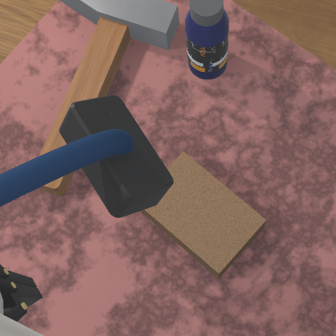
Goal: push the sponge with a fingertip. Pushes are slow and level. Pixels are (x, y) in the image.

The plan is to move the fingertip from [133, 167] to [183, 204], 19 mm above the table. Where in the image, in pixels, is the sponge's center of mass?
[201, 215]

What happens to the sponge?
It slides along with almost no turn.
